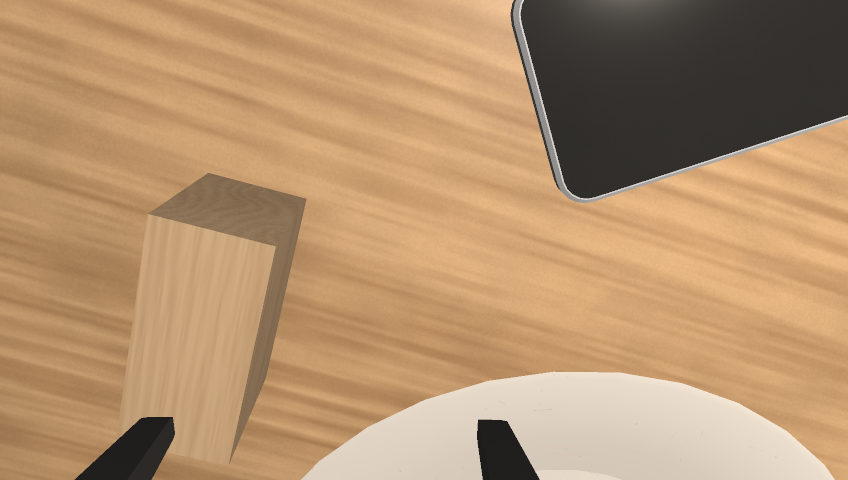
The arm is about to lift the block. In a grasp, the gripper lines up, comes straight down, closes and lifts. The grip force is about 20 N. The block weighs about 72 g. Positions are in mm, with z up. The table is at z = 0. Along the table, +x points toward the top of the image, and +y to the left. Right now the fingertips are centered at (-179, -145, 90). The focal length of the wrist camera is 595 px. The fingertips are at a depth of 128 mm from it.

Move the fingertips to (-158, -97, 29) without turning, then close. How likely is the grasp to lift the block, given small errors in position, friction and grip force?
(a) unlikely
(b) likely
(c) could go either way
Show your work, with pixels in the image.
Open fingertips: (78, 241) and (298, 244)
Their height above the table: 29 mm
Way in: clear.
The fingers overlap it by 20 mm from their tips.
Width at the pads: 33 mm
Once gripped, the pads press on it about 5° from head-on.
Weight: about 72 g
Center of mass: (217, 311), 26 mm horizontally from the middle of where it's gripped
The pads can hold that.
Answer: b

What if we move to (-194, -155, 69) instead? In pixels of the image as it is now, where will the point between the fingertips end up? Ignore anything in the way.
(381, 425)

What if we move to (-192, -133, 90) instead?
(276, 477)

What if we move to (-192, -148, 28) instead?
(363, 339)

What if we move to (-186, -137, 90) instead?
(289, 452)

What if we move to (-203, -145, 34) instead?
(354, 382)

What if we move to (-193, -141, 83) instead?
(315, 458)
